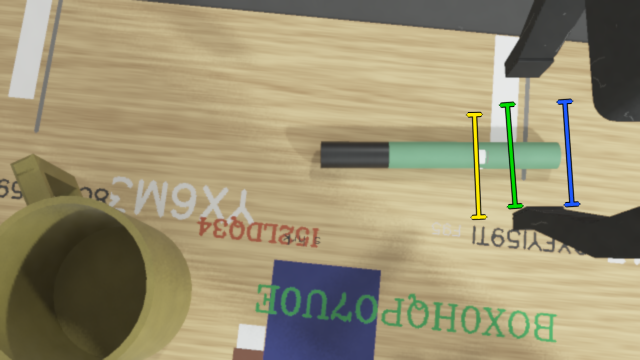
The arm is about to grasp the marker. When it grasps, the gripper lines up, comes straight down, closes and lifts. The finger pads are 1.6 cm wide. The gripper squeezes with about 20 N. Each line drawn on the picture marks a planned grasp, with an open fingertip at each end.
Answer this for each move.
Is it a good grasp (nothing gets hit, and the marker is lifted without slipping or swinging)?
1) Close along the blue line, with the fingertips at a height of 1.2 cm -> No.
